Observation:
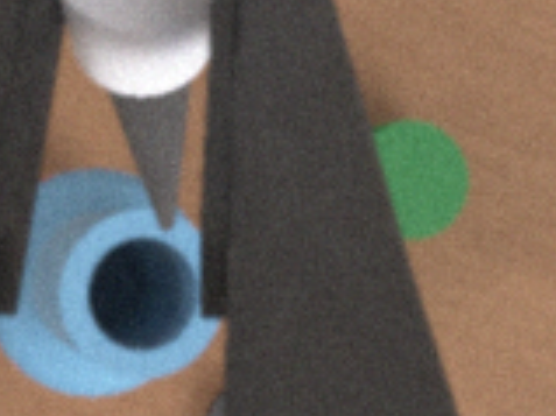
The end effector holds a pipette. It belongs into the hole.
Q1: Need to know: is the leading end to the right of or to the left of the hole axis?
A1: left

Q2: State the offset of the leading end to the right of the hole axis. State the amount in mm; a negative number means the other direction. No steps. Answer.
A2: -1.5

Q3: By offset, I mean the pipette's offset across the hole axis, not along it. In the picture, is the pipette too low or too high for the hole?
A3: It's too high in the picture.

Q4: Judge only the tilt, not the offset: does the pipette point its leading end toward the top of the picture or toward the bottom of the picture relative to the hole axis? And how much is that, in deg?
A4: down, 18.4°

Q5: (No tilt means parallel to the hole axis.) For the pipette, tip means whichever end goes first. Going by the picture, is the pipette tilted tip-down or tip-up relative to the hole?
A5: tip-down

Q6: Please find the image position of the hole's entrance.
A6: (142, 293)

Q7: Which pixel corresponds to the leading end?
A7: (166, 223)

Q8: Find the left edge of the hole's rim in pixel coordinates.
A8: (86, 294)

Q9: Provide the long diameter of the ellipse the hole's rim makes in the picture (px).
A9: 115 px

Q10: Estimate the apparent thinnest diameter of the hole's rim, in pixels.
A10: 110 px

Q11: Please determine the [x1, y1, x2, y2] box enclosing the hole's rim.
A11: [87, 237, 197, 351]

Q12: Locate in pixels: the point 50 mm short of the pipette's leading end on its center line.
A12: (141, 19)

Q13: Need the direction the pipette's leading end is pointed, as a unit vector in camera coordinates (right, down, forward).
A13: [0.00, 0.50, 0.87]

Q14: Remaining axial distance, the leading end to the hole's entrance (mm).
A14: Hard to tell from nearly end-on: about 13 to 36 mm. A side view would settle it.

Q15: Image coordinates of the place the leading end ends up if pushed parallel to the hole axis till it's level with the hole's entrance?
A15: (130, 224)

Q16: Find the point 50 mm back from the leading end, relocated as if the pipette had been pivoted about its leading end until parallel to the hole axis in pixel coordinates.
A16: (256, 221)
